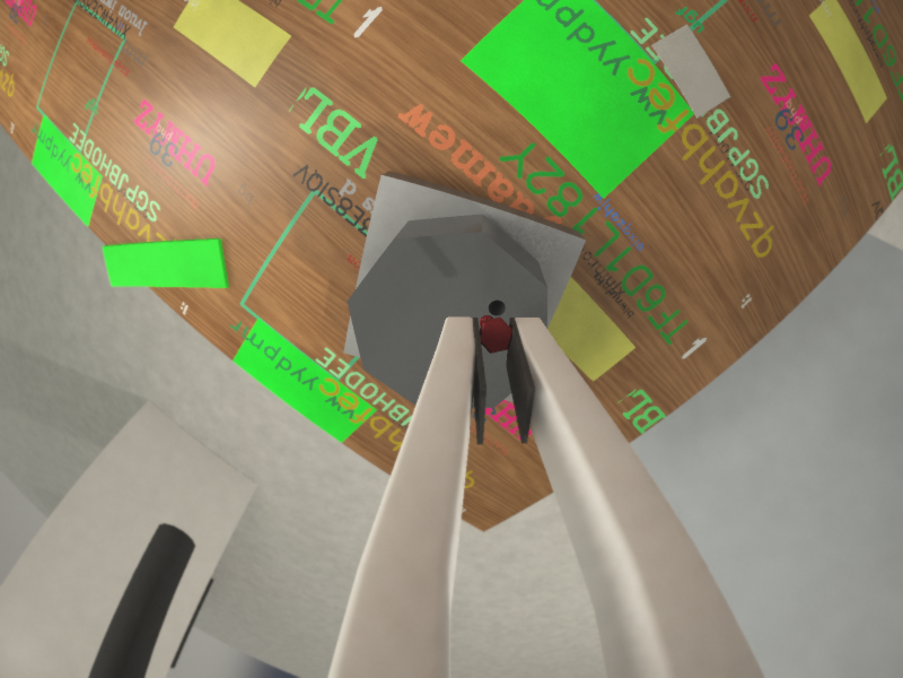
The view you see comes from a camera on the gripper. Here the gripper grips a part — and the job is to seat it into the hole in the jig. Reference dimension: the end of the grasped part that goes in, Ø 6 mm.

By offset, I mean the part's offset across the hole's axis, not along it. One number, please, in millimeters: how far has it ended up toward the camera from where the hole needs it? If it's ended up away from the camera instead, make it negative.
+1.3 mm
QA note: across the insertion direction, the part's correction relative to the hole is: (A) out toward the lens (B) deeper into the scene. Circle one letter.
B
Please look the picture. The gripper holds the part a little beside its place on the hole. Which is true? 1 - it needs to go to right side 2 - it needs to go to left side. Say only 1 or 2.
1
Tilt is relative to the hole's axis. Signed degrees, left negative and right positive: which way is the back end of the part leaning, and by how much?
+4°
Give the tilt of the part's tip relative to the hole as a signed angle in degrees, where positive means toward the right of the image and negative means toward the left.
-4°
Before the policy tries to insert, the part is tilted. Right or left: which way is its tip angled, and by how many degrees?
Left, 4 degrees
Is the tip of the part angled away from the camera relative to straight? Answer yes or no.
yes
